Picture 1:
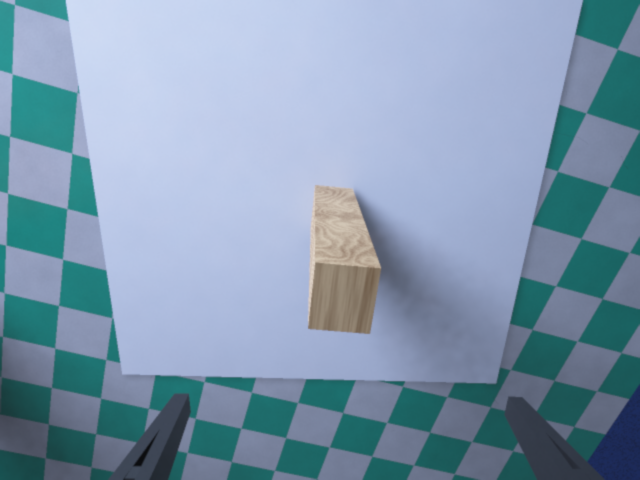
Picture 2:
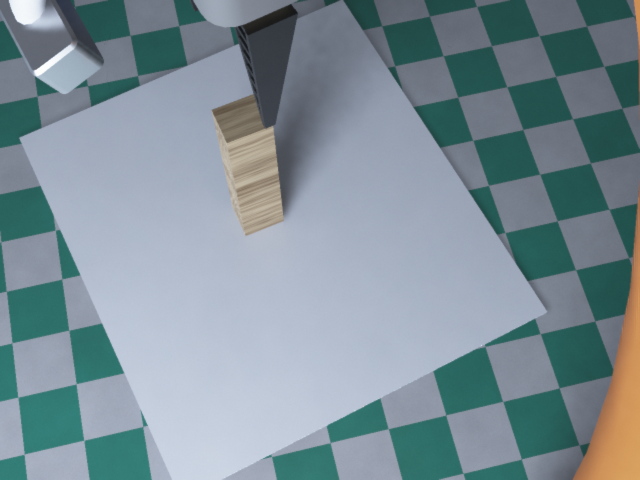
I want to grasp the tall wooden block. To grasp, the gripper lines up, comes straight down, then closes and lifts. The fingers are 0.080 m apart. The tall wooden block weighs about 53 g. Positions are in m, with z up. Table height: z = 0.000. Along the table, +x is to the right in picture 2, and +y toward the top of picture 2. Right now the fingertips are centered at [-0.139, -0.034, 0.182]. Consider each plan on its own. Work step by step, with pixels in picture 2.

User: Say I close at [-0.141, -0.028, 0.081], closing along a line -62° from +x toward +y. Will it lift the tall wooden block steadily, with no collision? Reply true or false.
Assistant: Open fingertips: [217, 103] and [275, 202]
Their height above the table: 0.081 m
Way in: clear.
The fingers overlap it by 0.045 m from their tips.
Width at the pads: 0.026 m
Once gripped, the pads press on it head-on.
Weight: about 53 g
Center of mass: [250, 170], 0.001 m horizontally from the middle of where it's gripped
The pads can hold that.
Answer: true

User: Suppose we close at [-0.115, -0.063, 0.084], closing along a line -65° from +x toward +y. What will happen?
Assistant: Open fingertips: [261, 146] and [316, 254]
Their height above the table: 0.084 m
Way in: a finger hits the tall wooden block at [261, 109].
Answer: A finger hits the tall wooden block on the way in.

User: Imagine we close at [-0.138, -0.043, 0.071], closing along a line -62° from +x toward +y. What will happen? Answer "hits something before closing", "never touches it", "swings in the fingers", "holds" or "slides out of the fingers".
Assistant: Open fingertips: [223, 131] and [280, 231]
Their height above the table: 0.071 m
Way in: clear.
The fingers overlap it by 0.055 m from their tips.
Width at the pads: 0.030 m
Once gripped, the pads press on it head-on.
Weight: about 53 g
Center of mass: [250, 170], 0.004 m horizontally from the middle of where it's gripped
The pads can hold that.
Answer: holds
